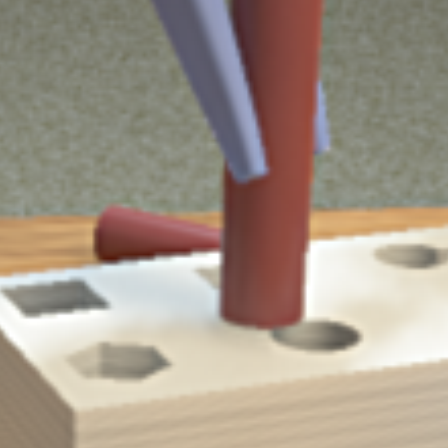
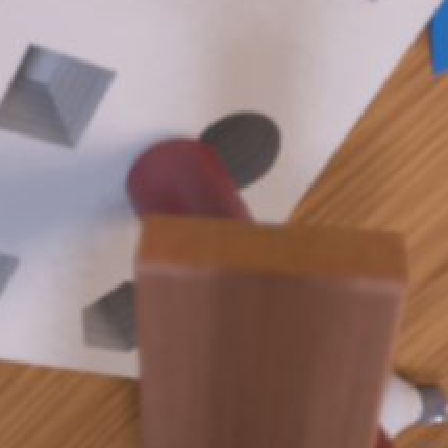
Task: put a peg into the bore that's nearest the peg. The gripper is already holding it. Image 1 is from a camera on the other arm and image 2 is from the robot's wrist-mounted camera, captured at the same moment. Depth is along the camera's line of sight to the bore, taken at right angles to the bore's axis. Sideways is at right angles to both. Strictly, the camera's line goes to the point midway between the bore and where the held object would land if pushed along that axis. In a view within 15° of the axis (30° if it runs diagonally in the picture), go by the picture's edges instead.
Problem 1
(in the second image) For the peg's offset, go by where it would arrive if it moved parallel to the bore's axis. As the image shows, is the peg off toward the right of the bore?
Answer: No
